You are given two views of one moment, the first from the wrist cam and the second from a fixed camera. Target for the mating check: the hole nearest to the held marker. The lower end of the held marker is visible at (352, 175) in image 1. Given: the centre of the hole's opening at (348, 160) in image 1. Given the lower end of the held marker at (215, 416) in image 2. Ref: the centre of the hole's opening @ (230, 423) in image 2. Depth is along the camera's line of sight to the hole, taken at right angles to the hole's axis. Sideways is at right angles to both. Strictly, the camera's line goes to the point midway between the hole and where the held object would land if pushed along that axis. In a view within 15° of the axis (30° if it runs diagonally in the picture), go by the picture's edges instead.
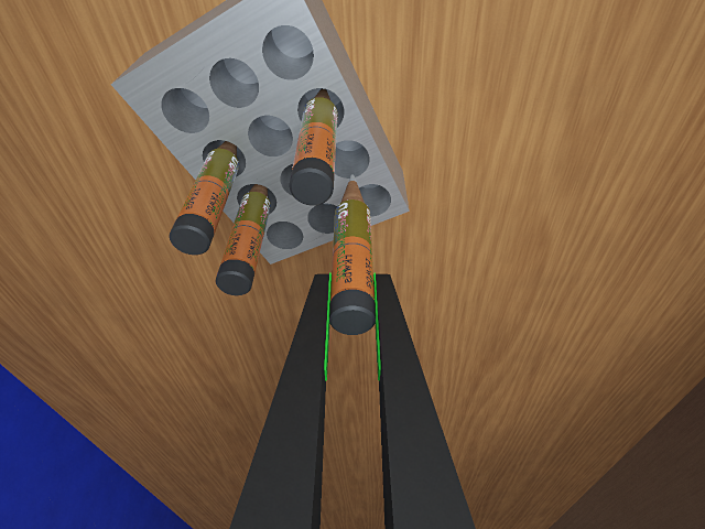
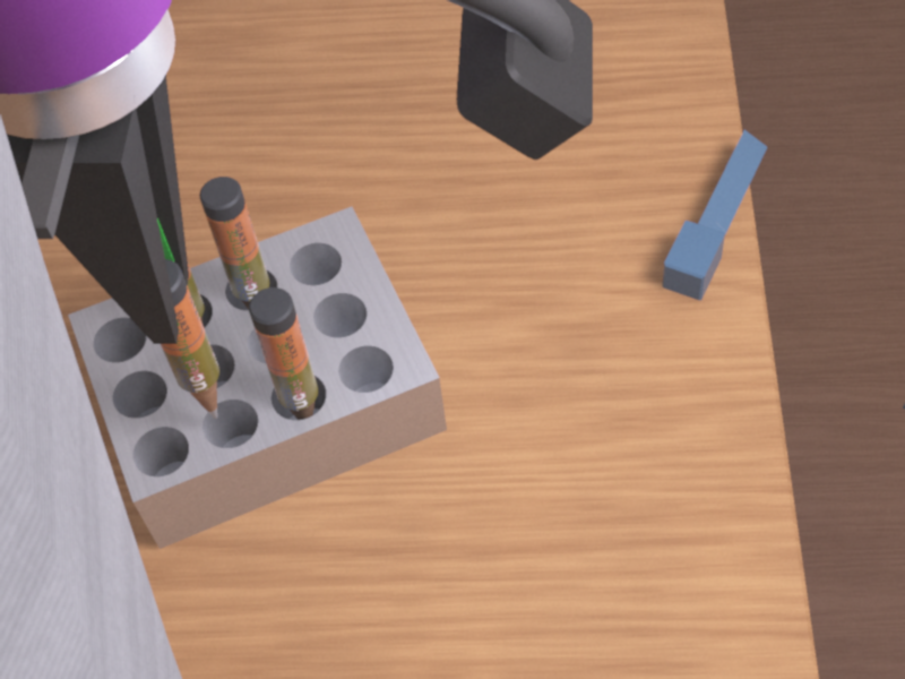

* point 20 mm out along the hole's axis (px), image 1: (348, 180)
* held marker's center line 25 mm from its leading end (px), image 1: (352, 203)
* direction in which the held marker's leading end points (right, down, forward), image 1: [0.00, -0.70, 0.72]
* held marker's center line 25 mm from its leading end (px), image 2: (202, 384)
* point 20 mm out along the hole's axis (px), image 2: (220, 398)
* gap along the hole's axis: 10 mm
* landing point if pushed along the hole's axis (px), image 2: (220, 428)
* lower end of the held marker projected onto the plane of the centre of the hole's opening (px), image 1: (352, 166)
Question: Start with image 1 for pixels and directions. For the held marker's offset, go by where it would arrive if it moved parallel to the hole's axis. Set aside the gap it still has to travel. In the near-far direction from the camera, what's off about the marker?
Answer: It's too far from the camera.
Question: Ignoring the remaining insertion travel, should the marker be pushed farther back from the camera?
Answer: No.
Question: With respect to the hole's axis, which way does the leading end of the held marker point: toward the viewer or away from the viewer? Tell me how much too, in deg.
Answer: 0°
